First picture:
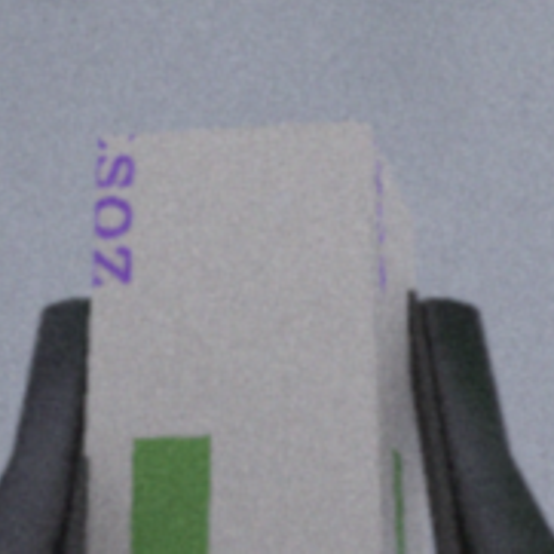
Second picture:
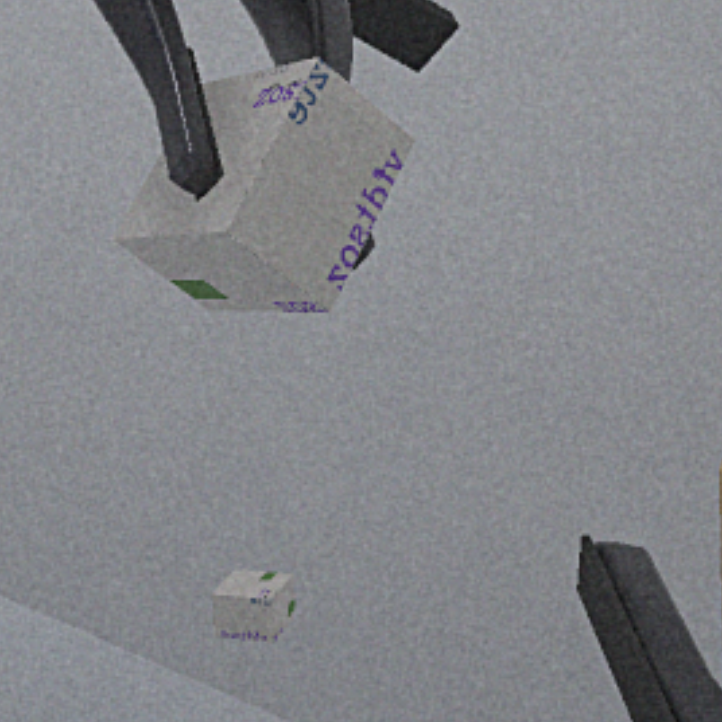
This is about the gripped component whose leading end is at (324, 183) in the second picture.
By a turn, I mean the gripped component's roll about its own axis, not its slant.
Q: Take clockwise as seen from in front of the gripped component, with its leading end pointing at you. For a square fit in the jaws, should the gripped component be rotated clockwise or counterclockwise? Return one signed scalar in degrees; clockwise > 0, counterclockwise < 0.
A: -11.3
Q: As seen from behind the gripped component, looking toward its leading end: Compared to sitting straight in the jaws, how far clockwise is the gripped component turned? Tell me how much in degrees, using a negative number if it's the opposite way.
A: -11.3
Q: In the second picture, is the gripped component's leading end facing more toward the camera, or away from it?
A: toward
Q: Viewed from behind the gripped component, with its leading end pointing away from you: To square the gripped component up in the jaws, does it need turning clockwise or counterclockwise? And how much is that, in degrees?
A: clockwise, 11.3°
